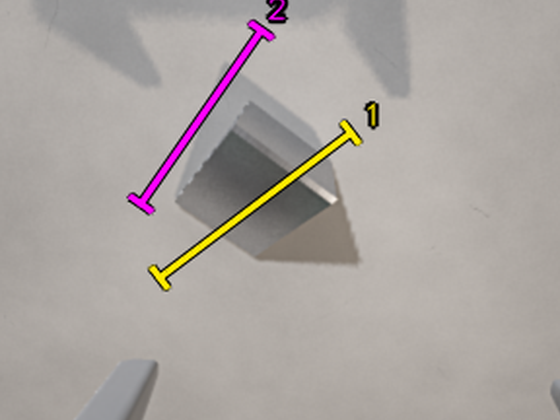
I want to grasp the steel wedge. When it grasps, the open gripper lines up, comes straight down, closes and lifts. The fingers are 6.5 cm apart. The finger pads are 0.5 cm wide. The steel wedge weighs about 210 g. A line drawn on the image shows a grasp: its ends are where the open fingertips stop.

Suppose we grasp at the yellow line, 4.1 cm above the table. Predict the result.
The fingers miss it, and close on air.
